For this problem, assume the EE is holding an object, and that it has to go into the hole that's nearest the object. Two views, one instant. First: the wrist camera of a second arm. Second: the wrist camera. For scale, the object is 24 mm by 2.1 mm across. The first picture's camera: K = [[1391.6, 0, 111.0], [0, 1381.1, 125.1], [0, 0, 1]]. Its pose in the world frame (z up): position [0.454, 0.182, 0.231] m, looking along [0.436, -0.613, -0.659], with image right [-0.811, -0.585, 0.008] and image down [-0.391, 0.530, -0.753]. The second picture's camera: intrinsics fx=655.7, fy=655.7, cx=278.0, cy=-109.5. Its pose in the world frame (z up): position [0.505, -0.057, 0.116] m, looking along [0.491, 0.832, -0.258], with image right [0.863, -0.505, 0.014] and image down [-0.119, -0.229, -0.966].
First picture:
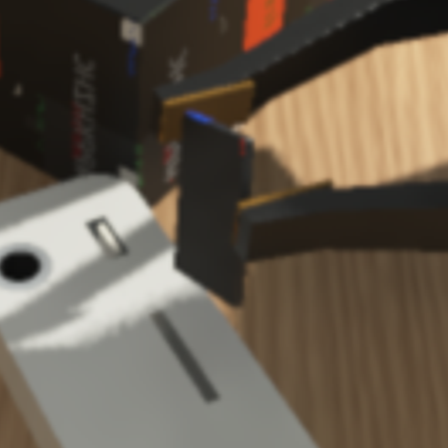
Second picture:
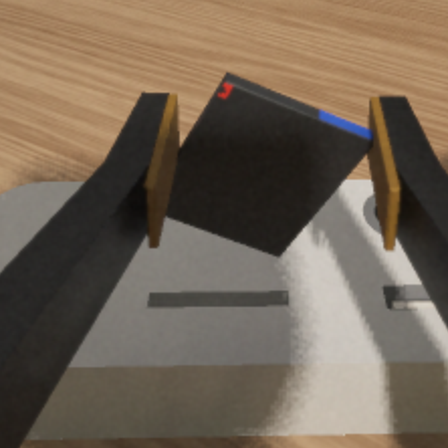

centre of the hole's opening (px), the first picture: (183, 355)
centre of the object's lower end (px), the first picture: (206, 288)
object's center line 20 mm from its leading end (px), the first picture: (213, 186)
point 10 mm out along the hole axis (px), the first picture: (186, 322)
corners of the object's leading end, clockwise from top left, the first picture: (172, 269), (182, 268), (242, 307), (232, 308)
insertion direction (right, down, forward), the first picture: [-0.01, 0.75, 0.66]
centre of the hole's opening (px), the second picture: (218, 299)
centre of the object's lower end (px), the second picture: (214, 228)
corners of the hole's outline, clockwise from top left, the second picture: (149, 292), (288, 290), (289, 305), (146, 307)
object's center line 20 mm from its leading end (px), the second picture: (266, 156)
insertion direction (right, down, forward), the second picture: [-0.01, 0.97, 0.26]
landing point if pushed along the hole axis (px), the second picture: (215, 318)
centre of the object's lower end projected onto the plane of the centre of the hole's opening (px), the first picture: (201, 350)
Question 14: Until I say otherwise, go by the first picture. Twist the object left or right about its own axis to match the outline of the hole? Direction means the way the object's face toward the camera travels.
right
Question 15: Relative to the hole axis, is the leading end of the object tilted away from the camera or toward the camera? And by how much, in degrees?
29.3° toward
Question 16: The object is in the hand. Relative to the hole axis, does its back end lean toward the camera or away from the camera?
away
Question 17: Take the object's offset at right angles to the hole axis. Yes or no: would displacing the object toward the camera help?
Yes
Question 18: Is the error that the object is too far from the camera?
Yes
